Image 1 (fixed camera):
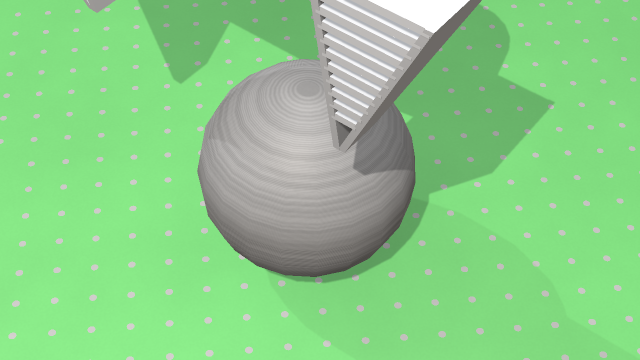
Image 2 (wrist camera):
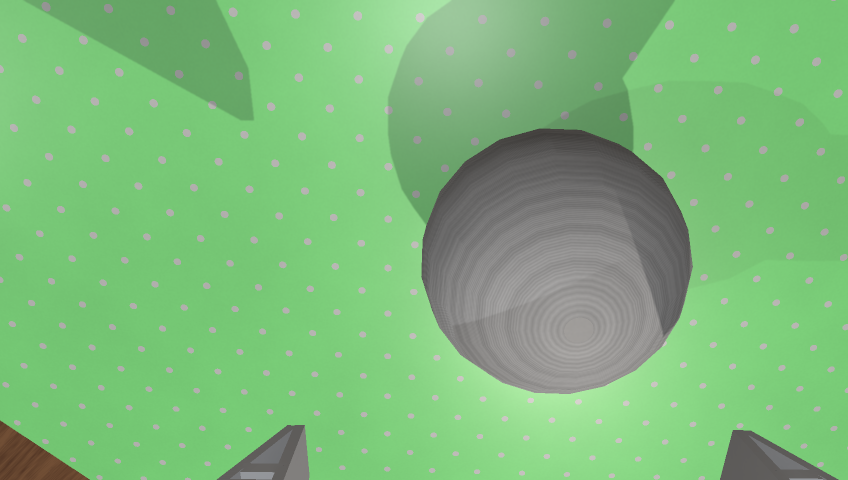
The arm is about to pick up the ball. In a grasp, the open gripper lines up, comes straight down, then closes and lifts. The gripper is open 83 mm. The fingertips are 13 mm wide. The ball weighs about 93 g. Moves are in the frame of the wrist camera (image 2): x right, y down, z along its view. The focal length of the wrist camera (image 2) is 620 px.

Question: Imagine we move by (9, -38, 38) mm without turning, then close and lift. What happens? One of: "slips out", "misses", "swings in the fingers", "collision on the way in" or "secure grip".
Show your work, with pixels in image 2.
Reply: Open fingertips: (370, 255) and (691, 257)
Their height above the table: 32 mm
Way in: clear.
The fingers overlap it by 35 mm from their tips.
Width at the pads: 65 mm
Once gripped, the pads press on it head-on.
Weight: about 93 g
Center of mass: (550, 260), 1 mm horizontally from the middle of where it's gripped
The pads can hold that.
Answer: secure grip

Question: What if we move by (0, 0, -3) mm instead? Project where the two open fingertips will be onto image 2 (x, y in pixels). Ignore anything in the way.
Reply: (304, 456) and (734, 461)

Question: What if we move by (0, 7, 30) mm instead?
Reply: (330, 439) and (666, 443)

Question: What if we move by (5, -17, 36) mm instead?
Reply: (351, 338) and (675, 341)

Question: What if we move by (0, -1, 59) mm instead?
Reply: (345, 378) and (628, 381)
